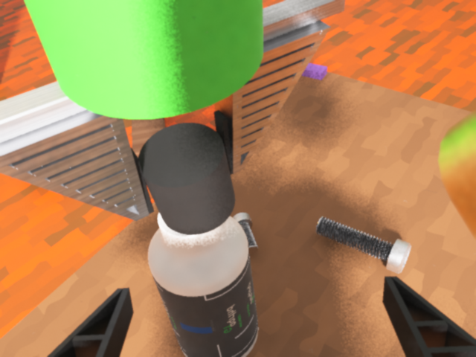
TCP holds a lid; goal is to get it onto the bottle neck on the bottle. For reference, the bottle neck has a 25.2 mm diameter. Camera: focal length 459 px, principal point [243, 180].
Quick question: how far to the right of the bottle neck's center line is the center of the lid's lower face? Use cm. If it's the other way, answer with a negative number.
+0.4
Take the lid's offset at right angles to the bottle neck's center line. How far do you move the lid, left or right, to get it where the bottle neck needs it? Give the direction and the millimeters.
4 mm left
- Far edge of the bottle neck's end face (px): [184, 192]
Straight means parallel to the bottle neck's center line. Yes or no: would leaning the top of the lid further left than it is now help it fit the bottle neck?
no
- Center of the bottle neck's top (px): [188, 212]
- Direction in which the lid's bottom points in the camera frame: [0.12, 0.62, 0.77]
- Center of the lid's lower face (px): [197, 202]
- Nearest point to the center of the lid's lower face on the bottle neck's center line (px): [186, 204]
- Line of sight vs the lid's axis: 38.2°
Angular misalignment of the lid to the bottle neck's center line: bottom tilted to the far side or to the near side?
Far side
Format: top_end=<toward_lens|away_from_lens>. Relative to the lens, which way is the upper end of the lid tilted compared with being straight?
top_end=toward_lens
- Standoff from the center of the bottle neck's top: 0.5 cm
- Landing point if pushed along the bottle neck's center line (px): [199, 211]
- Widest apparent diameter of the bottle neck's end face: 61 px
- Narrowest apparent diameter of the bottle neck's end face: 44 px
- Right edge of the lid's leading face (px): [234, 192]
